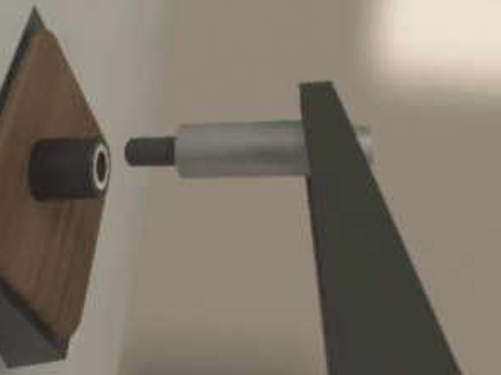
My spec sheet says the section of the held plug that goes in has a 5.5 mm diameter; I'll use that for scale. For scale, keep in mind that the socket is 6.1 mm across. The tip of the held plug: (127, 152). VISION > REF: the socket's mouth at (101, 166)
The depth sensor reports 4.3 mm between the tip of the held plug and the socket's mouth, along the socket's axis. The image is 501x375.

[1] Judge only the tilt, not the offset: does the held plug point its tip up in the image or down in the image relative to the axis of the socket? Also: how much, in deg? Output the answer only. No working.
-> Up, 1°

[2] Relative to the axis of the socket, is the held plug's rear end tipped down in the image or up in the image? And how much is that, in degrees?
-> Down, 1°

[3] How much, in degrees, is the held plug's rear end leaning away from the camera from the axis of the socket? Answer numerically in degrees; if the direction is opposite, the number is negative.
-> -4

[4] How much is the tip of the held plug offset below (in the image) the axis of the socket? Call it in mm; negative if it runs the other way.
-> -2.4

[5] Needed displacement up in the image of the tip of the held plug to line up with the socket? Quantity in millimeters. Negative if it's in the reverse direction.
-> -2.4

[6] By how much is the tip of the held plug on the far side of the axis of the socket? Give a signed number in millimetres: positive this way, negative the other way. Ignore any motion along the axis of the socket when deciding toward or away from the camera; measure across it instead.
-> 3.0

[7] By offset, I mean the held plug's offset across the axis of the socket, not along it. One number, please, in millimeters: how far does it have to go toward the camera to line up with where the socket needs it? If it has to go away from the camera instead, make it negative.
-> +3.0 mm

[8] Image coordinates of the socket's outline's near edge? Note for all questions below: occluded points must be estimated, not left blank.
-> (95, 167)

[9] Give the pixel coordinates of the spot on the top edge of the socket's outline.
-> (101, 150)

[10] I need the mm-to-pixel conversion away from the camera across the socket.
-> 1.8

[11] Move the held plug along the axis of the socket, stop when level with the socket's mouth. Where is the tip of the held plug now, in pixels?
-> (106, 153)
